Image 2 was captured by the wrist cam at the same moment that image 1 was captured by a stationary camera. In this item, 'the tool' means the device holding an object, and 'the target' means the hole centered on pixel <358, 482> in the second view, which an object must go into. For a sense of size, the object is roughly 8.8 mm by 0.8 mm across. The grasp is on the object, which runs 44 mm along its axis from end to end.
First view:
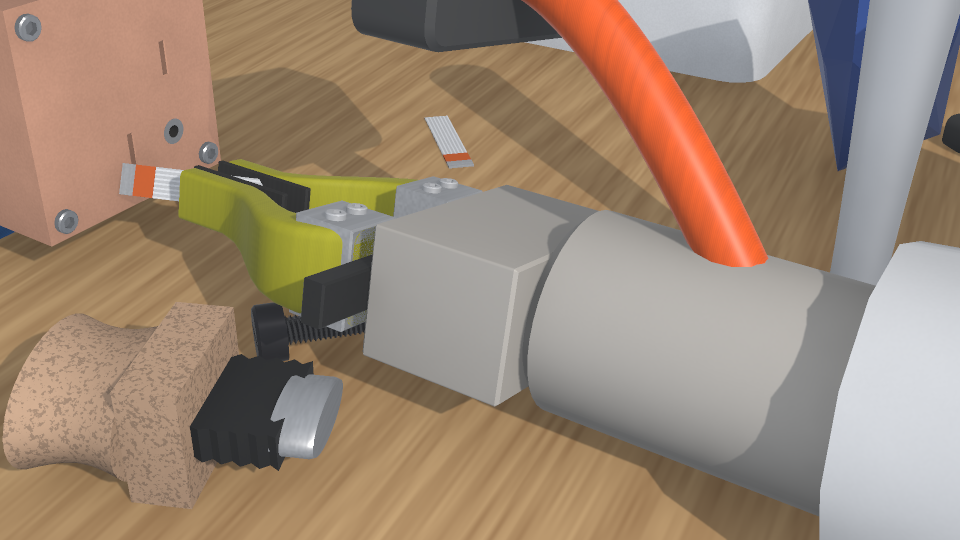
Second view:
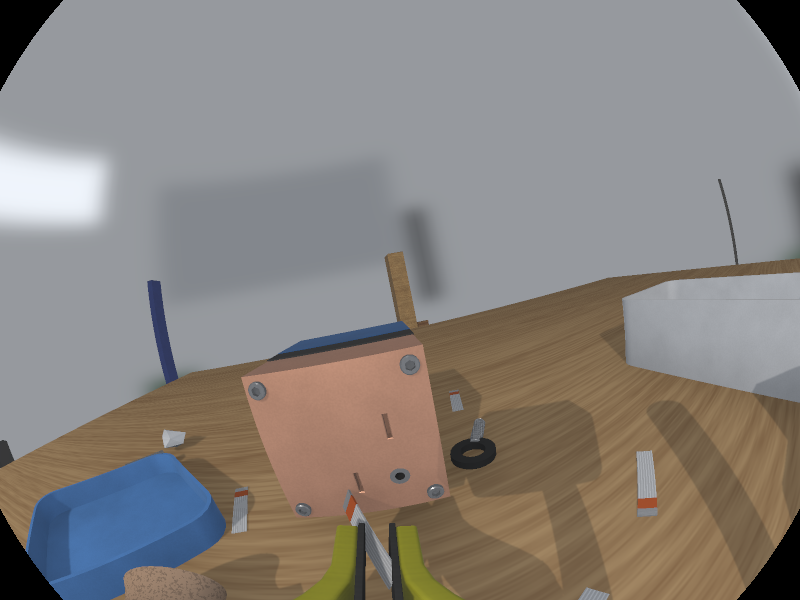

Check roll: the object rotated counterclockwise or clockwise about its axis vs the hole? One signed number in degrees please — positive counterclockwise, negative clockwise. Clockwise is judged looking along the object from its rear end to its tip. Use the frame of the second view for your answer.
-30

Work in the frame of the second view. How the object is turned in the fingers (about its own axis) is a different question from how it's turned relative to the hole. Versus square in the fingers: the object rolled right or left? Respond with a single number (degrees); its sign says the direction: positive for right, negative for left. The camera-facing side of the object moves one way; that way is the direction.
+17

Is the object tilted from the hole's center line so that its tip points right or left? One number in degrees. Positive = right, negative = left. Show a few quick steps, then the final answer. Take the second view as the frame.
Tip at (346, 498)
30 mm back along its center line: (374, 548)
If it were straight, that would be at (338, 555)
The difference has a component of 34.5 px right
At about 3.35 px/mm, that's 34.5 / 3.35 = 10.3 mm
Its rear end leans asin(10.3 / 30) = 20° that way, so its tip points left
=> -20

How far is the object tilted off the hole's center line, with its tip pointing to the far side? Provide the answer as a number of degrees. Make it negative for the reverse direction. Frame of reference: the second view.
+7

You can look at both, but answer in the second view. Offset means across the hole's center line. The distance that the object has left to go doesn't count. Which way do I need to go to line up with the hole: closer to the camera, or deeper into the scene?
Closer to the camera.

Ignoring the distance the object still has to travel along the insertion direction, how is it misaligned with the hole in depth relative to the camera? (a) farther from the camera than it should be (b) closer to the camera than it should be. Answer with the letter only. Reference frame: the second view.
a

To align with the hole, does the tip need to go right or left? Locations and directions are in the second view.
right

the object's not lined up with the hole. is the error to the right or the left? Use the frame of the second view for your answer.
to the left

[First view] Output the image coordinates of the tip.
(121, 178)

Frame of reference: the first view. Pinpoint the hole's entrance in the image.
(132, 149)

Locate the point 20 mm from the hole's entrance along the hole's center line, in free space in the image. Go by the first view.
(183, 166)

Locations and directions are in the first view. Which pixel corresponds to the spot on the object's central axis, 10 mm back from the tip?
(154, 182)

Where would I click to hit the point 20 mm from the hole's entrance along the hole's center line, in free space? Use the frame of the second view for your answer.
(355, 517)

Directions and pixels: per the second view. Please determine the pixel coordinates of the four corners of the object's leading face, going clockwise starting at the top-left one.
(347, 489), (349, 489), (344, 506), (342, 506)

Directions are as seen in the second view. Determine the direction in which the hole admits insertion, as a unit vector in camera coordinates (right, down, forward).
[-0.08, -0.01, 1.00]

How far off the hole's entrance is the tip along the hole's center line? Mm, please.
1.5 mm

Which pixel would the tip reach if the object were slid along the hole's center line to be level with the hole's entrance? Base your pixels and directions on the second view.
(346, 496)

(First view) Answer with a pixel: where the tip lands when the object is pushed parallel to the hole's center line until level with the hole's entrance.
(117, 177)

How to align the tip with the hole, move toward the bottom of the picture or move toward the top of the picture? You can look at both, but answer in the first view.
up

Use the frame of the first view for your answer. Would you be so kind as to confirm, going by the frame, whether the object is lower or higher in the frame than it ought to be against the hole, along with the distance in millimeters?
Lower, 8.7 mm
